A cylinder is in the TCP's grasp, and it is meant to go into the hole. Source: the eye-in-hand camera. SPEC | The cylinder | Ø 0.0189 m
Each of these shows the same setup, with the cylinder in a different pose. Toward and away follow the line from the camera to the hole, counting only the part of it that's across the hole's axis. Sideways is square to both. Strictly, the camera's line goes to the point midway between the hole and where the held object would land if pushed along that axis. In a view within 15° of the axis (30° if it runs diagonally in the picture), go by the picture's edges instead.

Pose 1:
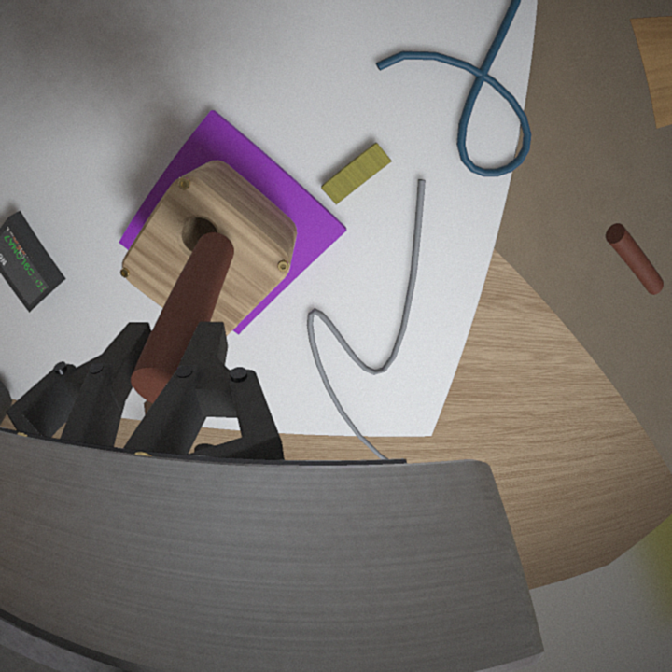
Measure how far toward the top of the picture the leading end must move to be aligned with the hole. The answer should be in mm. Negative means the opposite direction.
5.6
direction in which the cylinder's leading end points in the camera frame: [-0.04, -0.68, 0.74]
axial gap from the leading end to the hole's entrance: 4.0 mm

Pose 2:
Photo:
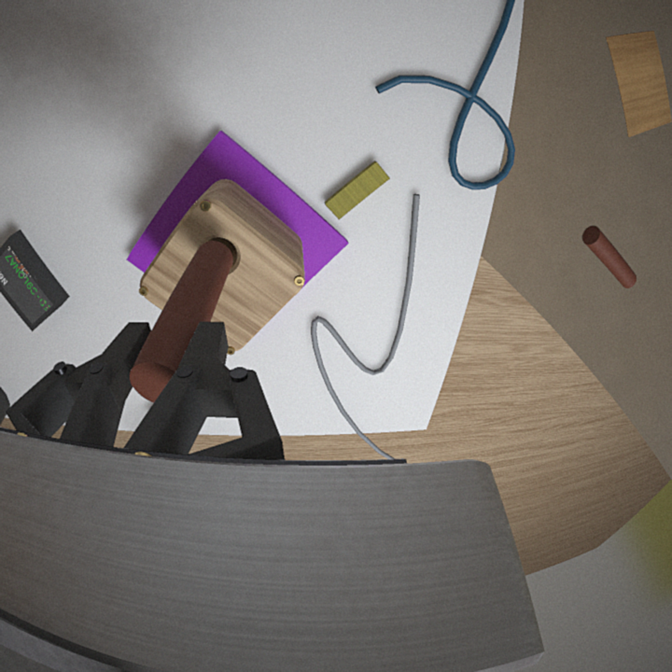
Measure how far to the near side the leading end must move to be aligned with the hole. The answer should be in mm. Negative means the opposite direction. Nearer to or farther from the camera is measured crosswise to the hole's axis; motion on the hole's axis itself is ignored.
-2.8
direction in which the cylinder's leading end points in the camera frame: [-0.06, -0.62, 0.78]
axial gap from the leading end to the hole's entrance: 10.8 mm

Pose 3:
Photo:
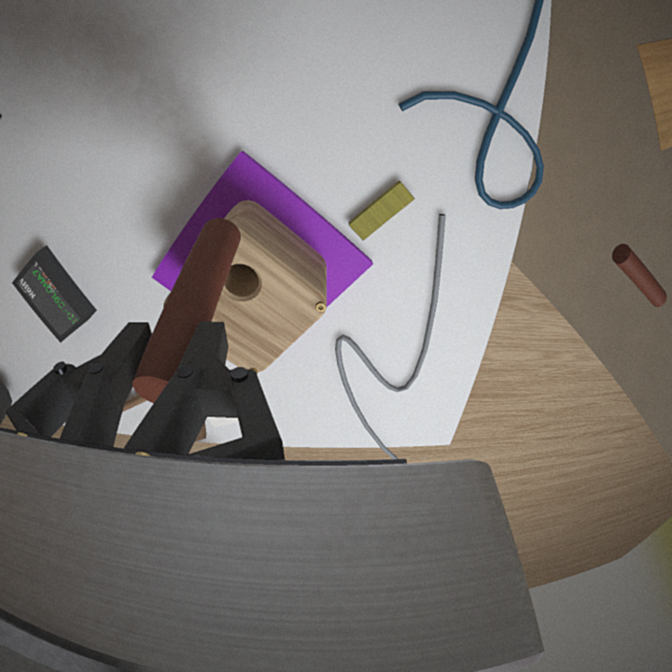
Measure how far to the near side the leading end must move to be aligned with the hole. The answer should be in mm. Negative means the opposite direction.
-22.1
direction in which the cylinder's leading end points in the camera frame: [0.03, -0.77, 0.64]
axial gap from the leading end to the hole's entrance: 8.8 mm

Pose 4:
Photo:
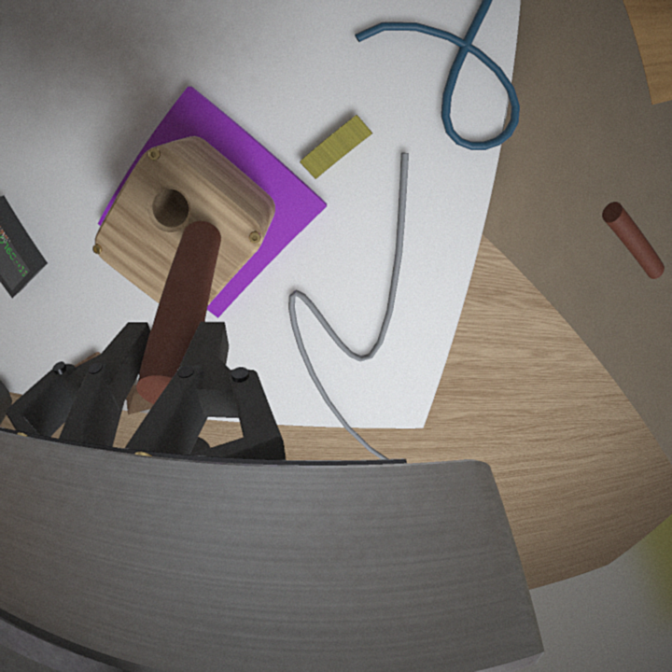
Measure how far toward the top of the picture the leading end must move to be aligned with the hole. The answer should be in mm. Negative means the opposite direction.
14.9
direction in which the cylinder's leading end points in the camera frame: [-0.11, -0.75, 0.65]
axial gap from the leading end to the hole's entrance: 2.6 mm

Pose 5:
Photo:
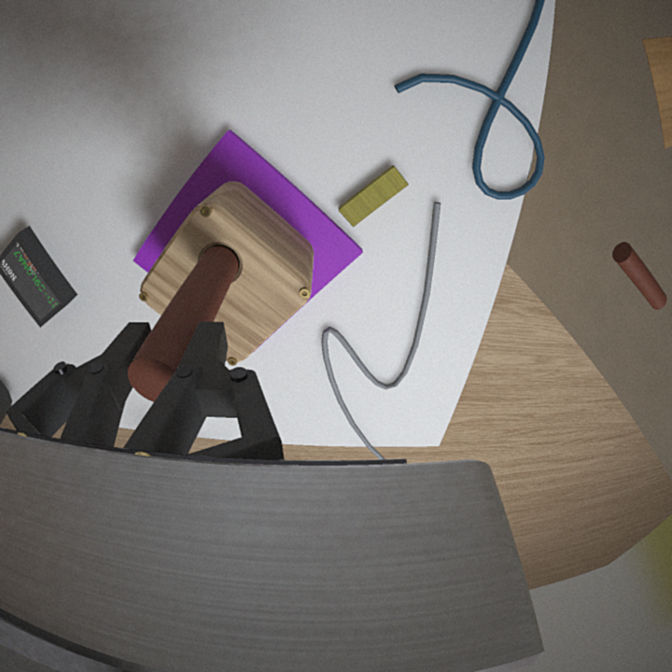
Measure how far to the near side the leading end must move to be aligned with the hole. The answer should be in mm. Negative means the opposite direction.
0.3
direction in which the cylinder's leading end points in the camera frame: [-0.02, -0.58, 0.82]
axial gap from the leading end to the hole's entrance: 0.2 mm

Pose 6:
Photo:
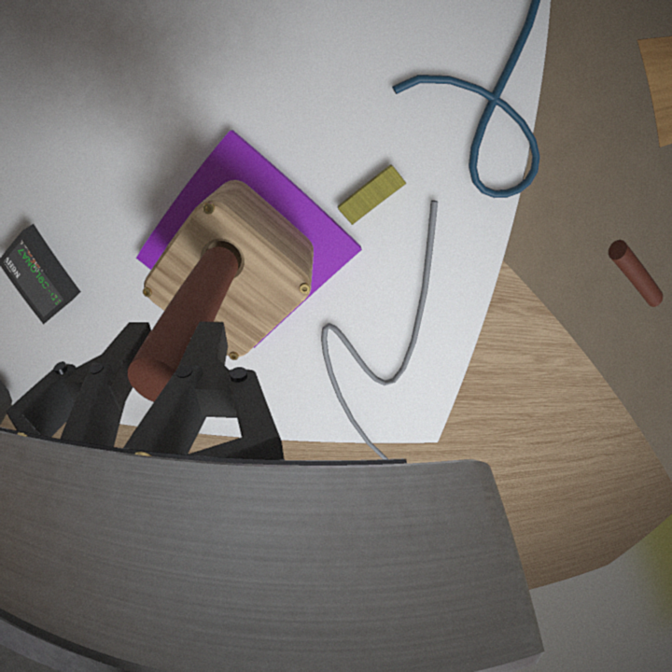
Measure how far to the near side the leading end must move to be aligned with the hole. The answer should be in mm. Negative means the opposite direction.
0.0
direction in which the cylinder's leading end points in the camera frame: [-0.03, -0.58, 0.82]
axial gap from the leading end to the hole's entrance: 5.6 mm

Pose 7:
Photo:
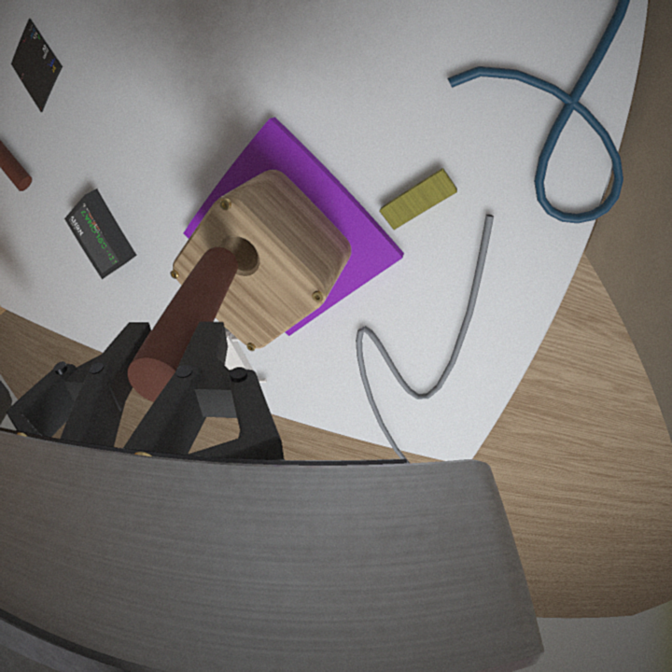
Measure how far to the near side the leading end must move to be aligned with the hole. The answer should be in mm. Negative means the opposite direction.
5.5
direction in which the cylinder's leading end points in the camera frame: [-0.03, -0.58, 0.82]
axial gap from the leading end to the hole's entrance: 9.0 mm

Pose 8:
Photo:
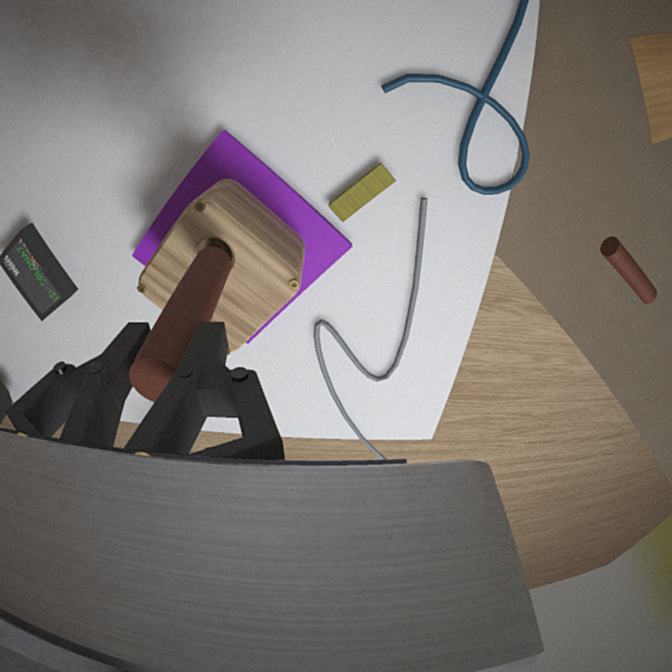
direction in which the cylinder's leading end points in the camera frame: [-0.07, -0.58, 0.81]
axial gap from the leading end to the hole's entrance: 10.0 mm
